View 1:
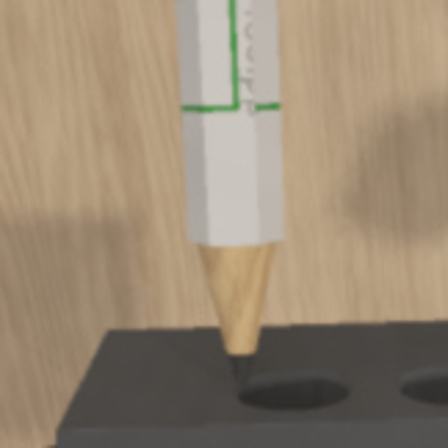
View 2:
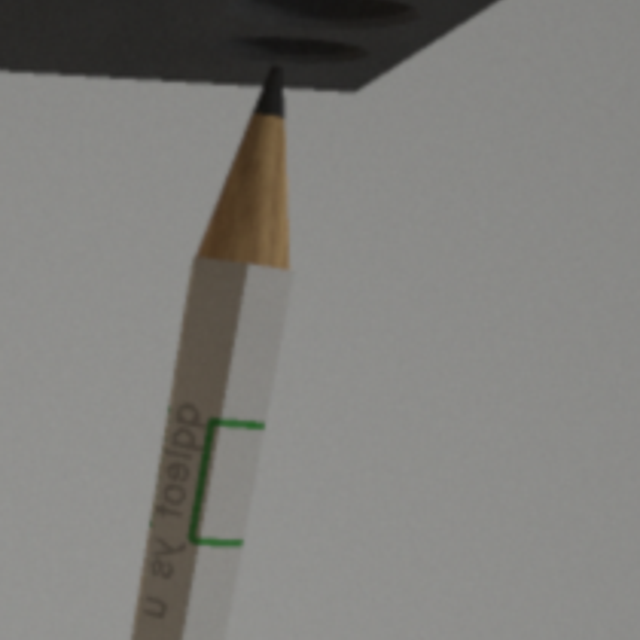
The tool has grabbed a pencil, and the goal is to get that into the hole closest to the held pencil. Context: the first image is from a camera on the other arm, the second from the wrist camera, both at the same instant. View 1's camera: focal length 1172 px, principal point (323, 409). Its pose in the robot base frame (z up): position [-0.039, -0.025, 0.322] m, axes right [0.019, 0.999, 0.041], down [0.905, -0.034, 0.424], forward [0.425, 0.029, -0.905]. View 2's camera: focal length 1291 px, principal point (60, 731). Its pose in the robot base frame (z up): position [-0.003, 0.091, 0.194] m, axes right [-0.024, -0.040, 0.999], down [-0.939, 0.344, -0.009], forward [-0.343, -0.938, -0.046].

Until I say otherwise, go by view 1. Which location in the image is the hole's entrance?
(293, 389)

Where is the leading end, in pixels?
(242, 386)

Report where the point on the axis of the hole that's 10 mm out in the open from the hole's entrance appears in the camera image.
(290, 298)

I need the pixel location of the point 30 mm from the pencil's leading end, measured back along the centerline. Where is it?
(230, 95)

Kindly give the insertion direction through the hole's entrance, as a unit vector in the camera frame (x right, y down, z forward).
[0.02, 0.94, 0.35]

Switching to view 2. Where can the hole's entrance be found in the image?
(287, 50)

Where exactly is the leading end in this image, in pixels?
(276, 66)

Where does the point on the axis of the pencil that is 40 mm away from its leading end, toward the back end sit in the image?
(195, 535)

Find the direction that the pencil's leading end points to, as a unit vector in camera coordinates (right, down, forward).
[0.14, -0.93, -0.34]

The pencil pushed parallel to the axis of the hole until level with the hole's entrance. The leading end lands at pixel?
(277, 60)

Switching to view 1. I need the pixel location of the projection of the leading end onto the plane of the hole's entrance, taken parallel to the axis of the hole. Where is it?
(242, 390)

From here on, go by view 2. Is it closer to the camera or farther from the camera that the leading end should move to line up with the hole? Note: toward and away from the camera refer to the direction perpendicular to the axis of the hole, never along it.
closer

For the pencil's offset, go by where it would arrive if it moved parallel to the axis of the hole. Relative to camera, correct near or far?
Near

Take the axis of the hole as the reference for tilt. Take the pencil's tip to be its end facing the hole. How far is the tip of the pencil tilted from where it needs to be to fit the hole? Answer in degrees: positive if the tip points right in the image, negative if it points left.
+4°
